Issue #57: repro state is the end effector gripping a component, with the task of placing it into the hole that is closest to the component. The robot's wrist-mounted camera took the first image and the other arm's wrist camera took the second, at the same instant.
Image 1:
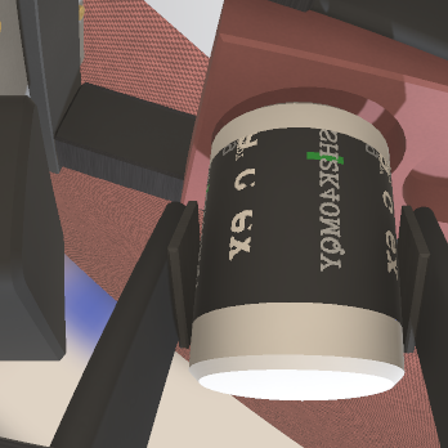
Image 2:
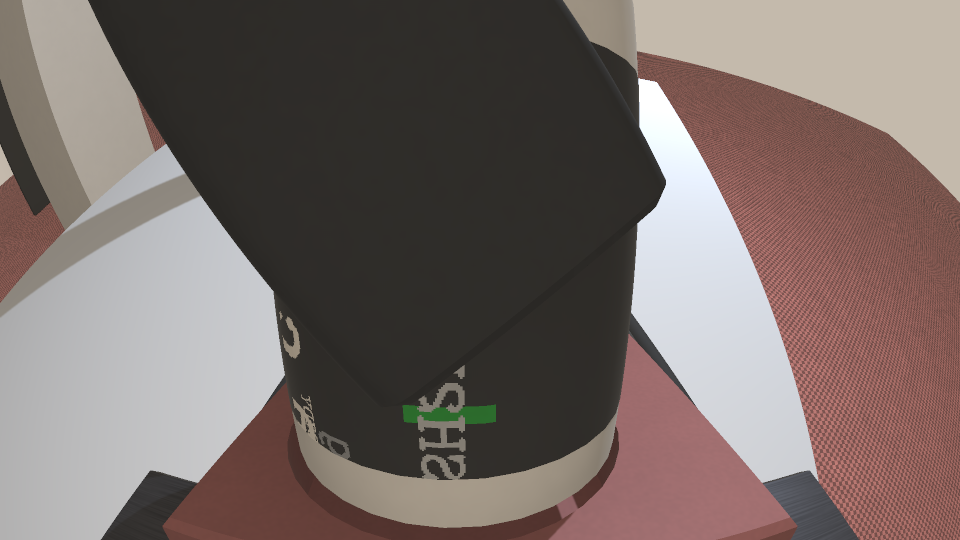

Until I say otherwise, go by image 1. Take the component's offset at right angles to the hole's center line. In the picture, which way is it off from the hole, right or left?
left
